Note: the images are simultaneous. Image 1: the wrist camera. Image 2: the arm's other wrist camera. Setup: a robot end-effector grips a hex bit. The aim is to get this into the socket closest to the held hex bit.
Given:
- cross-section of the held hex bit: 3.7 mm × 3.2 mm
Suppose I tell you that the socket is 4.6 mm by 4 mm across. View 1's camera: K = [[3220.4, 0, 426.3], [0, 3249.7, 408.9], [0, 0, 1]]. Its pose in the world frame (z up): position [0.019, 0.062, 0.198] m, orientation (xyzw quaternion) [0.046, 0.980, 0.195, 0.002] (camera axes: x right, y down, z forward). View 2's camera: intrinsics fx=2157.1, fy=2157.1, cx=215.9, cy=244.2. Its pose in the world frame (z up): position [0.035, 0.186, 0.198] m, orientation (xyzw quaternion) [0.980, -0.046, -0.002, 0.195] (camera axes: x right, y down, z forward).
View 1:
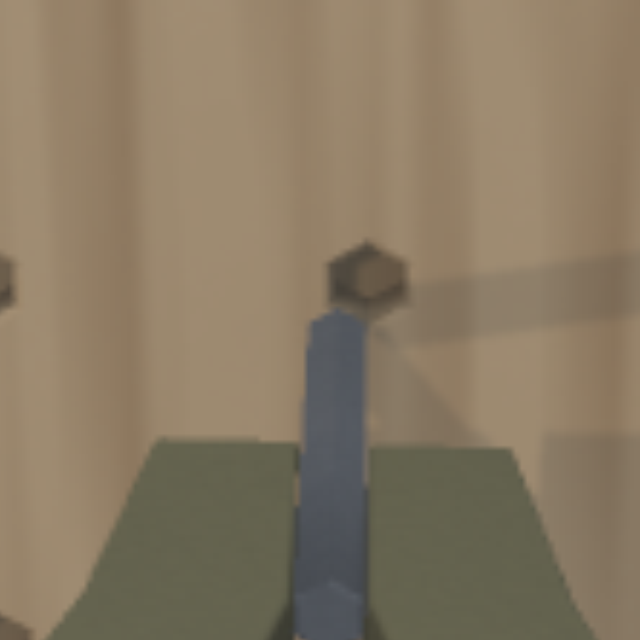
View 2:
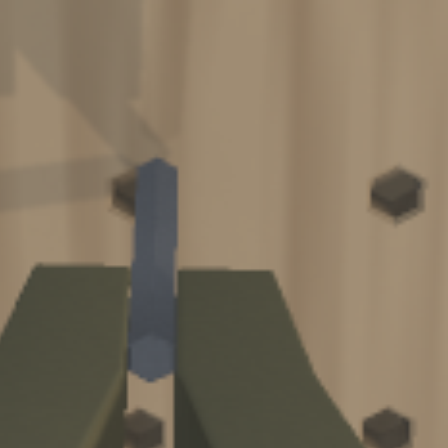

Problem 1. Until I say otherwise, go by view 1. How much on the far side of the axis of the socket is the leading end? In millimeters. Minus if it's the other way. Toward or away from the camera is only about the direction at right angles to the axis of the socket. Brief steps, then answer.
View 1: leading end at (337, 338), socket at (369, 287)
View 2: leading end at (157, 177), socket at (136, 194)
Let g be the gap along the axis, d the offset away from view 1's camera, and s the offset to the right in view 1
s ≈ -1.7 mm
In view 1 it looks 2.8 mm out along the axis: 0.35 g + 0.94 d + 0.01 s = 2.8
In view 2 it looks -1.5 mm out along the axis: 0.36 g - 0.93 d + 0.04 s = -1.5
Solving: g = 1.9 mm, d = 2.3 mm
Answer: +2.3
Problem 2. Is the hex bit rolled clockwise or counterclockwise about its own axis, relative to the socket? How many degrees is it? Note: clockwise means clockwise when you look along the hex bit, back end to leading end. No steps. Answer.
Clockwise, 2°
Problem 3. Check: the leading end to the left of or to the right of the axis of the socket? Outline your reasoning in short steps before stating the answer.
Leading end at (337, 338), socket at (369, 287)
Gap along the axis ≈ 1.9 mm
Pushed straight in, it lands at (337, 326)
Its miss has a component of 30.8 px left
Scale that way ≈ 18.29 px/mm
Offset = 30.8 / 18.29 = 1.7 mm
Answer: Left
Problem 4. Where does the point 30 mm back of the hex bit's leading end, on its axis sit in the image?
(329, 579)
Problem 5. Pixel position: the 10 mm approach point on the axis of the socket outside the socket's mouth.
(368, 355)
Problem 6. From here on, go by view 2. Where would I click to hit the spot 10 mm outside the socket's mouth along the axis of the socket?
(133, 241)
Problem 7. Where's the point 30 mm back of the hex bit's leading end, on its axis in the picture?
(152, 333)
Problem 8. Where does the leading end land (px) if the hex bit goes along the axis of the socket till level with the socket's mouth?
(157, 169)
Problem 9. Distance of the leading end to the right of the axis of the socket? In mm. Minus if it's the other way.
+1.6
